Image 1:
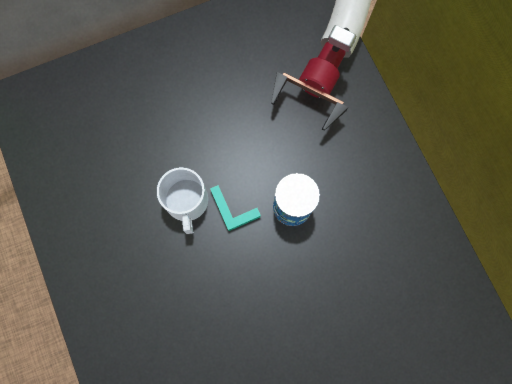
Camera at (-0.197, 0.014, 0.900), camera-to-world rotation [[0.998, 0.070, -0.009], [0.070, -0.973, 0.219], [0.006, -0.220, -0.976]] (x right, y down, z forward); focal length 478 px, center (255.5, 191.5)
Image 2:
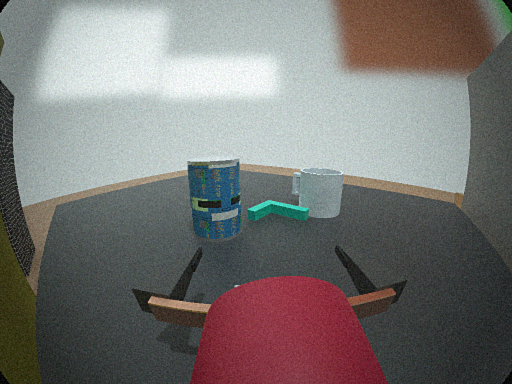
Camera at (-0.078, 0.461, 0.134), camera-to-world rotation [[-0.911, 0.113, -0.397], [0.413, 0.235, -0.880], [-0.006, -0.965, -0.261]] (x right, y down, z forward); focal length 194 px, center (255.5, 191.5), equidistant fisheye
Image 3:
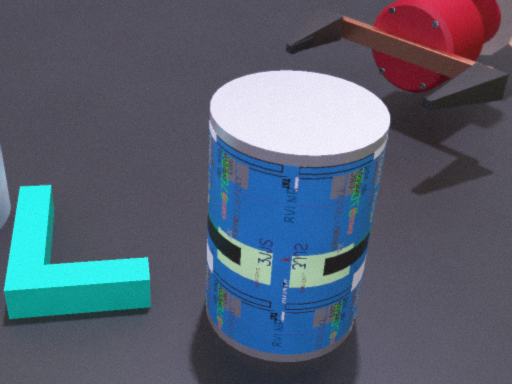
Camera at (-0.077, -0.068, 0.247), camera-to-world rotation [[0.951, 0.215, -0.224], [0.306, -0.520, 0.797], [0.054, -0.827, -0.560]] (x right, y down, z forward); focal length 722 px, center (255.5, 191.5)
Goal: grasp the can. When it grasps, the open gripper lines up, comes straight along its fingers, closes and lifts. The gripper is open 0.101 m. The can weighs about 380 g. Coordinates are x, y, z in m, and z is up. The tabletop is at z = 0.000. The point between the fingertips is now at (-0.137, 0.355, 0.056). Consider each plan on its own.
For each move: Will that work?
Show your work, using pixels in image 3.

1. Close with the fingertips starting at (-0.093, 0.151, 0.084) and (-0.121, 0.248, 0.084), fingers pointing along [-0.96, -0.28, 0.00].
Open fingertips: (371, 237) and (349, 111)
Their height above the table: 0.084 m
Way in: clear.
The fingers overlap it by 0.009 m from their tips.
They meet a corner or a slope.
That's too steep for friction to hold.
Answer: No.

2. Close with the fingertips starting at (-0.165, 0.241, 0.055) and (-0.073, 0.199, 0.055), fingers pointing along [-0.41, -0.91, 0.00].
Open fingertips: (257, 152) and (425, 239)
Their height above the table: 0.055 m
Way in: clear.
The fingers overlap it by 0.006 m from their tips.
They only catch its edge, so the first finger pushes it aside.
Answer: No.

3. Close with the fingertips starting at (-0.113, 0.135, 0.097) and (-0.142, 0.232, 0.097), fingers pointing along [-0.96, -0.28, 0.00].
Open fingertips: (311, 221) and (304, 93)
Their height above the table: 0.097 m
Way in: clear.
The fingers overlap it by 0.033 m from their tips.
Width at the pads: 0.072 m
Once gripped, the pads press on it about 5° from head-on.
Weight: about 380 g
Center of mass: (289, 216)
The pads can hold that.
Answer: Yes.

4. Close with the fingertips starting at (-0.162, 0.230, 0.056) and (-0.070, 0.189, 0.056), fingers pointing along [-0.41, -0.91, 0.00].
Open fingertips: (257, 162) and (430, 253)
Their height above the table: 0.056 m
Way in: clear.
The fingers overlap it by 0.014 m from their tips.
They only catch its edge, so the first finger pushes it aside.
Answer: No.

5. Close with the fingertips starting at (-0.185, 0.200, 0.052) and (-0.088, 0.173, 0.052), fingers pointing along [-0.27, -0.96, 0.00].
Open fingertips: (190, 189) and (381, 271)
Their height above the table: 0.052 m
Way in: clear.
The fingers overlap it by 0.043 m from their tips.
Width at the pads: 0.073 m
Once gripped, the pads press on it head-on.
Weight: about 380 g
Center of mass: (289, 216)
The pads can hold that.
Answer: Yes.
